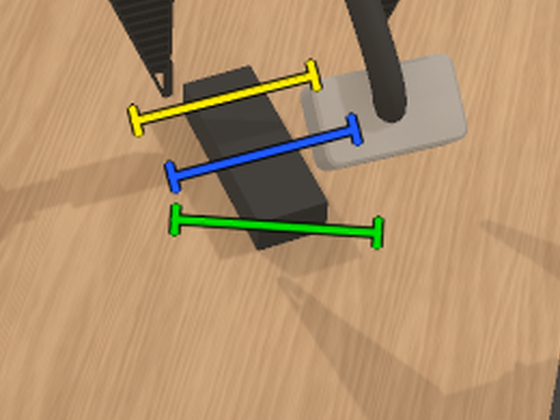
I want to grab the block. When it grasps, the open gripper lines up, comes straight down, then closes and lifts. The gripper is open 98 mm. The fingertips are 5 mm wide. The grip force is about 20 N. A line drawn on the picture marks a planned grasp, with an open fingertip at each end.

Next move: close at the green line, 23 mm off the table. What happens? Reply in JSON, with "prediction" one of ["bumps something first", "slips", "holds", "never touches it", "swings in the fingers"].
{"prediction": "never touches it"}
